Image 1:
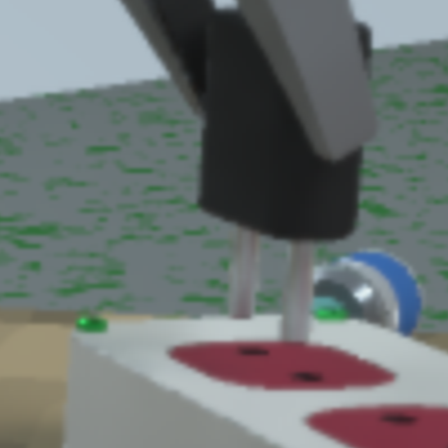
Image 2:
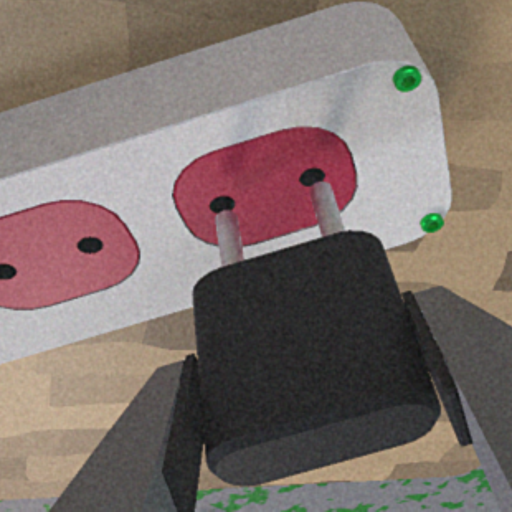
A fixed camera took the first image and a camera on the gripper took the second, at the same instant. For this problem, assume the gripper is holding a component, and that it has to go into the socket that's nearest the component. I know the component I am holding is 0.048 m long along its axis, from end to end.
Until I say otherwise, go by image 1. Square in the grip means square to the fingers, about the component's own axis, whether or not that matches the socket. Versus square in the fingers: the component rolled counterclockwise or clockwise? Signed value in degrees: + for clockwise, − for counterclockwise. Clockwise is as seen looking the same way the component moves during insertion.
0
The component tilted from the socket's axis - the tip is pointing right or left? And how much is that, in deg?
0 deg
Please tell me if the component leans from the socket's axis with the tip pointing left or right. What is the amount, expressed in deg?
0 deg
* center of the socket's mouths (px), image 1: (279, 364)
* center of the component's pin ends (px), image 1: (266, 330)
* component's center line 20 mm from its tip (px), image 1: (276, 201)
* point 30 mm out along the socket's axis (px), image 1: (295, 171)
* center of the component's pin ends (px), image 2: (272, 202)
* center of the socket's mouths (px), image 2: (267, 191)
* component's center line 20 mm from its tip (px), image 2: (291, 286)
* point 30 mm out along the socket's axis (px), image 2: (294, 317)
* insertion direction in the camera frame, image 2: [-0.15, -0.63, 0.76]
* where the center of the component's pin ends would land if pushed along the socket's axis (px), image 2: (268, 182)
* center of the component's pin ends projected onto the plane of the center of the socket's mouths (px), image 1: (264, 363)
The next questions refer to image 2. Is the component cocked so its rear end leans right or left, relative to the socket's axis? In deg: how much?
0 deg
